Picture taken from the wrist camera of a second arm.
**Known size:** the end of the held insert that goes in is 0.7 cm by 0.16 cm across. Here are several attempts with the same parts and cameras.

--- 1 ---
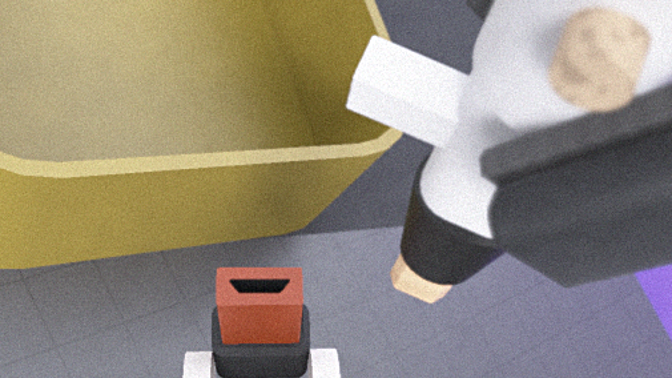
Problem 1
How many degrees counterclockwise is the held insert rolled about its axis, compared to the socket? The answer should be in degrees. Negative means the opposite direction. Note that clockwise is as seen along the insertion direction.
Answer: -24
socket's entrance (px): (259, 286)

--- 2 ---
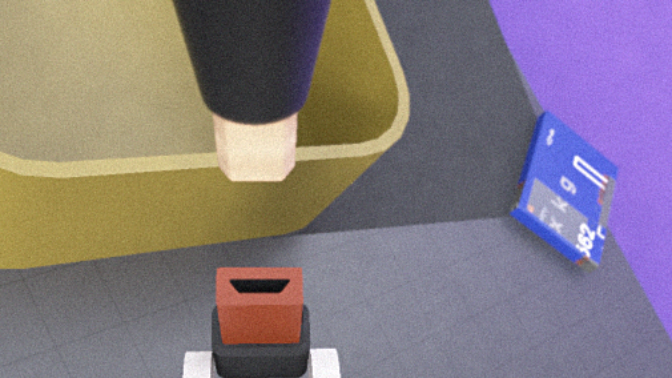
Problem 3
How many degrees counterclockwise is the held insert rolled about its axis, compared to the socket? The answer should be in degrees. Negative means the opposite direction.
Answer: 0
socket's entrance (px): (259, 286)

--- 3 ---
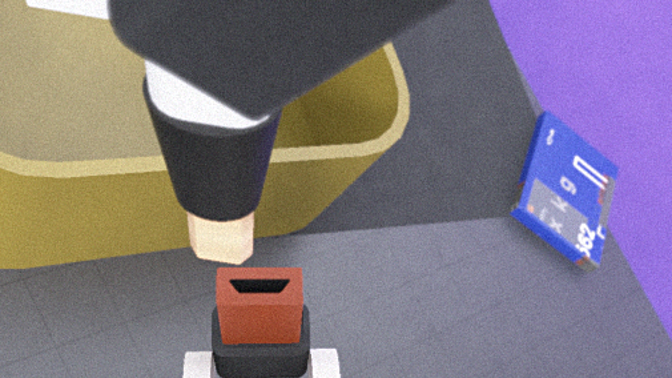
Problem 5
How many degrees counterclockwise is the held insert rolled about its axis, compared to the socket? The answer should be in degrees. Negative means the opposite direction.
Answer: -10
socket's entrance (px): (259, 286)

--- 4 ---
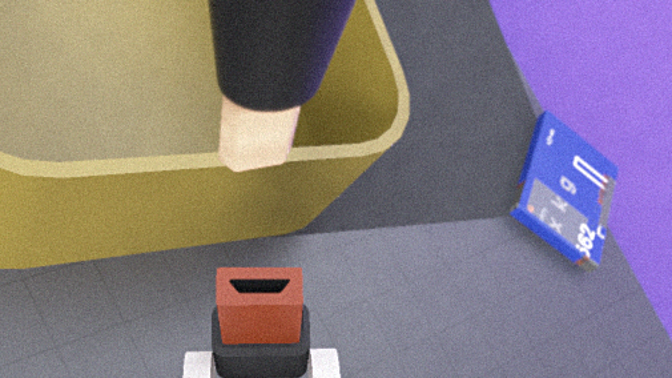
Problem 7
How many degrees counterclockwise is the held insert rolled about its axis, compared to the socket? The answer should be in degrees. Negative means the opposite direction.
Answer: 15
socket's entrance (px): (259, 286)

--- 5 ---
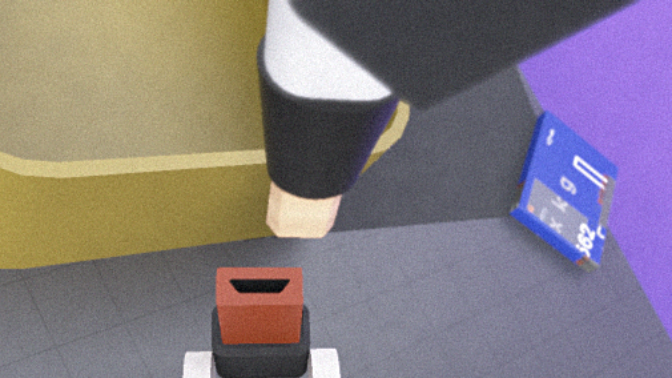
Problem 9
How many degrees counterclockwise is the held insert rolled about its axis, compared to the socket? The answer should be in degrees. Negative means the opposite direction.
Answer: 0
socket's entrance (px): (259, 286)

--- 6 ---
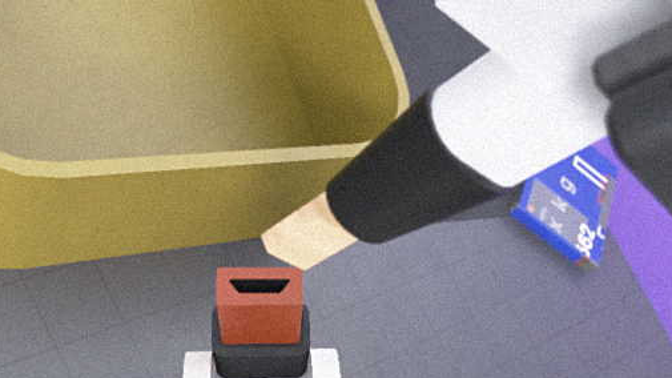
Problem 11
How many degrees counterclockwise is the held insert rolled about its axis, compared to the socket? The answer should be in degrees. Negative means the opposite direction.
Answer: -10
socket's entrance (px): (259, 286)

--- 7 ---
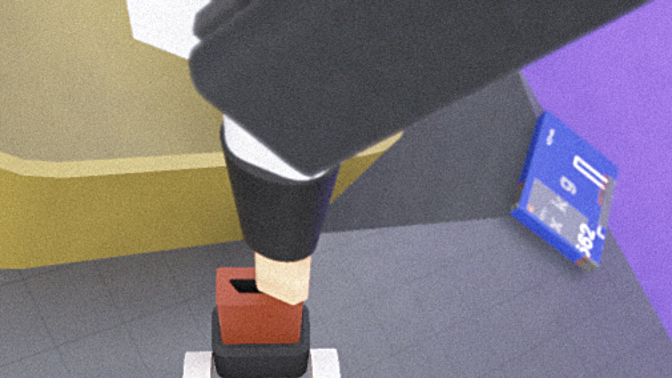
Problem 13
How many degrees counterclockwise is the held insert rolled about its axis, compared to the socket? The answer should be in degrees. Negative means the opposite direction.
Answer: -28
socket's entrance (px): (259, 286)

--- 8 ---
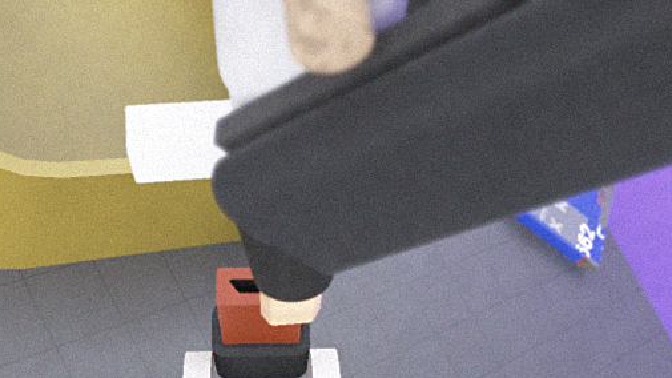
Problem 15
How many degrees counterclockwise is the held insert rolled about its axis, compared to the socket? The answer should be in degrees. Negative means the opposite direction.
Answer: 4
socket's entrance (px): (259, 286)
